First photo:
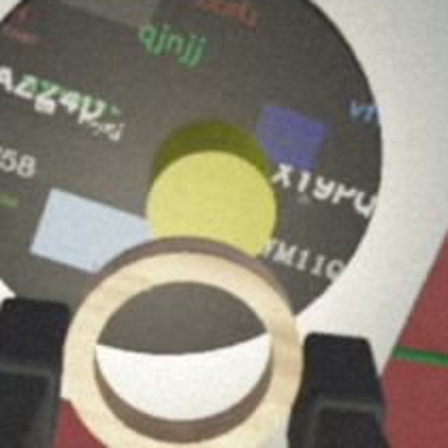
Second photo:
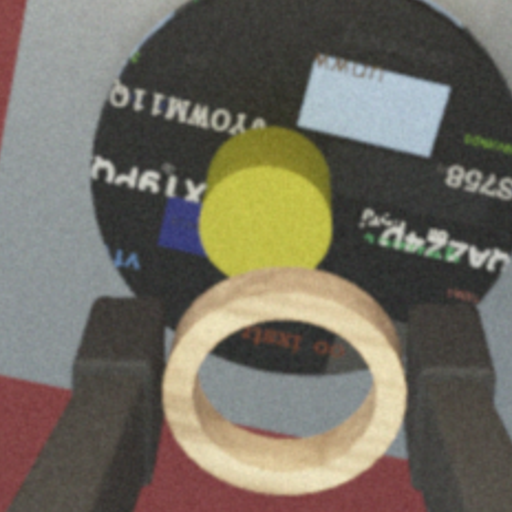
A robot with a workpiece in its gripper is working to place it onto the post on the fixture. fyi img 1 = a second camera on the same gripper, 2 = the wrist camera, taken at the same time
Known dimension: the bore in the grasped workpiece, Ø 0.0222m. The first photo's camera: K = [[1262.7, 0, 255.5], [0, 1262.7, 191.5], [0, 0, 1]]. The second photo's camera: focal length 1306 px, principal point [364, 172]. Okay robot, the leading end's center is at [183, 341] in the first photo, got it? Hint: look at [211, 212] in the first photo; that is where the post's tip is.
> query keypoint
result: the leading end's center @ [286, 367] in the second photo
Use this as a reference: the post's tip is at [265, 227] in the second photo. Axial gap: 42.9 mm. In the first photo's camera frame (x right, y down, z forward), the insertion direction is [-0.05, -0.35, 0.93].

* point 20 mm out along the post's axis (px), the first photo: [213, 264]
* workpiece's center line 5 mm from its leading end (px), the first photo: [183, 358]
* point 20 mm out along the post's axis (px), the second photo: [260, 288]
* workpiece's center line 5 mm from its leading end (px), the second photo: [285, 390]
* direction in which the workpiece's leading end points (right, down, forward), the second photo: [-0.02, -0.43, 0.90]
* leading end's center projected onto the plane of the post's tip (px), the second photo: [291, 221]
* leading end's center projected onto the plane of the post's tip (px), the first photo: [184, 216]
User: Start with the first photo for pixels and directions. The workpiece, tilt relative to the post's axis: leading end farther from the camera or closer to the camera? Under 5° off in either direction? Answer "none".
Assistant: none
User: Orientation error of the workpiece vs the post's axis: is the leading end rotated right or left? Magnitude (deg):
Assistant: left, 1.0°
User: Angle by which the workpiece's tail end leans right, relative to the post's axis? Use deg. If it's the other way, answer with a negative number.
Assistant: 1.0
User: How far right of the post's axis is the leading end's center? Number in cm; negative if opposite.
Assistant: -0.4
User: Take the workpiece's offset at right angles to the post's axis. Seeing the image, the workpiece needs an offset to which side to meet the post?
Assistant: The right
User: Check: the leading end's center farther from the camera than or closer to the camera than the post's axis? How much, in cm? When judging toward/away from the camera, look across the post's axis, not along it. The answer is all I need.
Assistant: farther, 0.1 cm
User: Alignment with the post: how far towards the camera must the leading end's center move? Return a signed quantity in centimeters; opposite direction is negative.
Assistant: 0.1
